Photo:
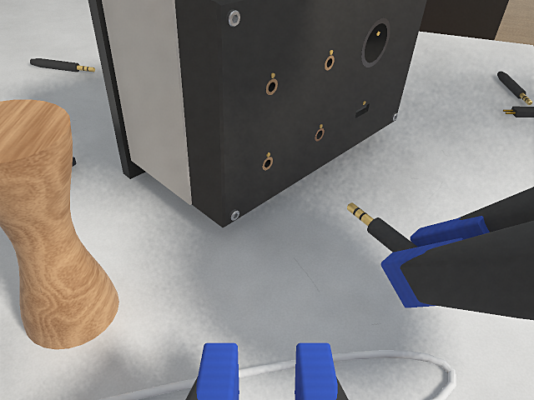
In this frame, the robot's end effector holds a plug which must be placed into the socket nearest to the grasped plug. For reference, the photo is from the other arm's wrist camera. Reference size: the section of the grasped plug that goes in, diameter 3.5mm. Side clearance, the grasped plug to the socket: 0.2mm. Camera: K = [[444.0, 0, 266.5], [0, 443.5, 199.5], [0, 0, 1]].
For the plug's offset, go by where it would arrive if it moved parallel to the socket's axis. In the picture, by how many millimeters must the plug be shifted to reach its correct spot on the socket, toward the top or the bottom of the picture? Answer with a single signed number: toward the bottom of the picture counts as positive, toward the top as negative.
+2.2 mm

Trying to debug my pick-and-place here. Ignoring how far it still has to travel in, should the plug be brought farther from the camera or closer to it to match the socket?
Farther

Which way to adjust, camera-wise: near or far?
Far.

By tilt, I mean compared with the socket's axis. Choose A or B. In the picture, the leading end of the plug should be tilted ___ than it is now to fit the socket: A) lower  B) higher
A

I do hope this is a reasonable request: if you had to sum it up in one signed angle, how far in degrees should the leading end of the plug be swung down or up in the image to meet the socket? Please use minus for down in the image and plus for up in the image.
-7°

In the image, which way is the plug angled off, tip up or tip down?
Tip up

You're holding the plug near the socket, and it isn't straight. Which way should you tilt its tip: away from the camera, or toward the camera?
toward
